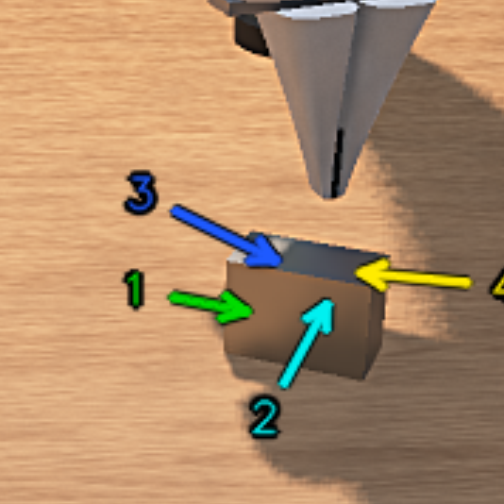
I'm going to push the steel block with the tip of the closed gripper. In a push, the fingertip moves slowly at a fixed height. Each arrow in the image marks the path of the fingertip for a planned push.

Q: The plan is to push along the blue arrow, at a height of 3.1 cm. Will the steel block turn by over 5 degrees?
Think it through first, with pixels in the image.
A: The push goes from [175, 210] to [275, 260].
In the image, it goes mostly right.
The center of mass is at [305, 304]. Projected to the push's height, it's at [307, 276].
The push's line passes through the center of mass.
Pushing right, through the center of mass, slides it with almost no turn.
Answer: No.
